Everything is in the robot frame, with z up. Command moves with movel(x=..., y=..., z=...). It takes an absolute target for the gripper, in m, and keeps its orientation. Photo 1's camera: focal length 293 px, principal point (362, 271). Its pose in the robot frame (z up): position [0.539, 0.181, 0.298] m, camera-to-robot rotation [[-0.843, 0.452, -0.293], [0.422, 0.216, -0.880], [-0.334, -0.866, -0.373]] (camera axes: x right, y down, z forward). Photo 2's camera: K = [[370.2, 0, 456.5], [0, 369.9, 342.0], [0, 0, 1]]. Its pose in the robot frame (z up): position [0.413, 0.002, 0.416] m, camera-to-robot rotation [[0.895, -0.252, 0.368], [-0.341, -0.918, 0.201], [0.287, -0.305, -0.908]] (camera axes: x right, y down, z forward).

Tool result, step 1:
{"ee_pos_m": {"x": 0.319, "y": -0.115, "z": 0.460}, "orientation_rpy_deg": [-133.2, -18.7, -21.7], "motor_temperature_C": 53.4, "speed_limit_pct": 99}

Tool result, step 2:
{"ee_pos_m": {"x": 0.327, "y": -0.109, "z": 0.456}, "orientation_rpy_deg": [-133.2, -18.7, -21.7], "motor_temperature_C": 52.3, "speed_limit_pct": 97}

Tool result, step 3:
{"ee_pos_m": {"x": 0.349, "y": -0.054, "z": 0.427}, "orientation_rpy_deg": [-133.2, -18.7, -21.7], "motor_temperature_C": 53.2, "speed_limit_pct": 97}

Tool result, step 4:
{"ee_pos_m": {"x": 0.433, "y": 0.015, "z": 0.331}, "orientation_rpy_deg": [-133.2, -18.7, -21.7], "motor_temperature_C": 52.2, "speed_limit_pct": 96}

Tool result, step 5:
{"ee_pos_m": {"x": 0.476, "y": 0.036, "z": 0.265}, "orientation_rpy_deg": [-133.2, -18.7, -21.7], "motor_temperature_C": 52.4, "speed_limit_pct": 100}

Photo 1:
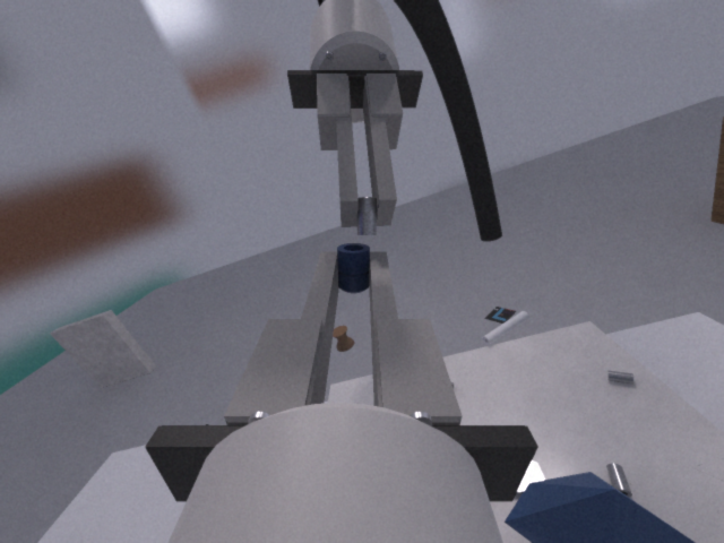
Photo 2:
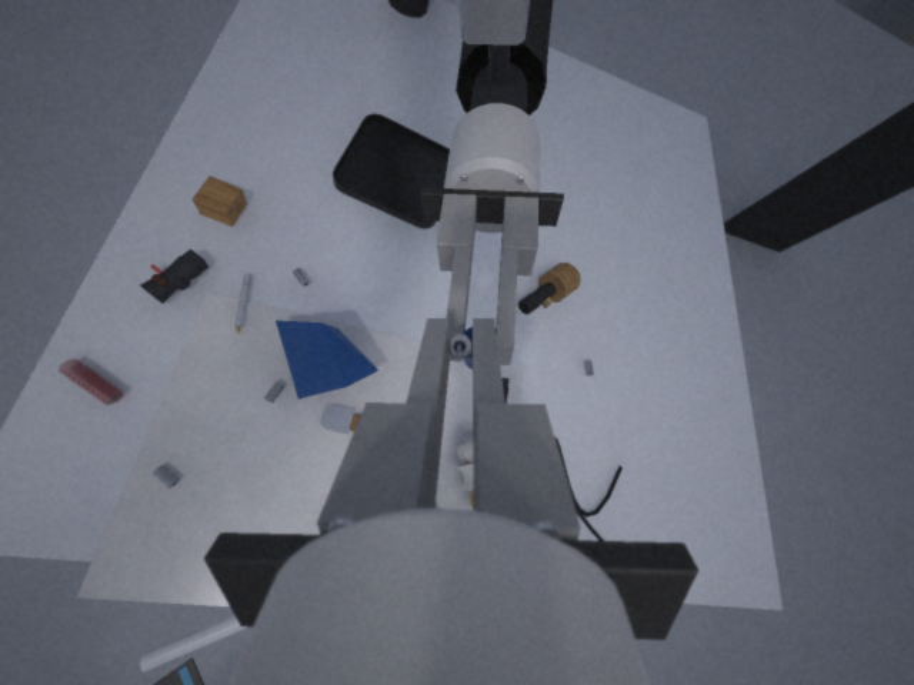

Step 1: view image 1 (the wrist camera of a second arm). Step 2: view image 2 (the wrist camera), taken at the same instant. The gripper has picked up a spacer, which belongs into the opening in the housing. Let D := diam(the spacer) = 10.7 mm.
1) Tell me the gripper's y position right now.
0.036 m
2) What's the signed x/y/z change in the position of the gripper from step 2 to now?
{"x": 0.149, "y": 0.145, "z": -0.191}
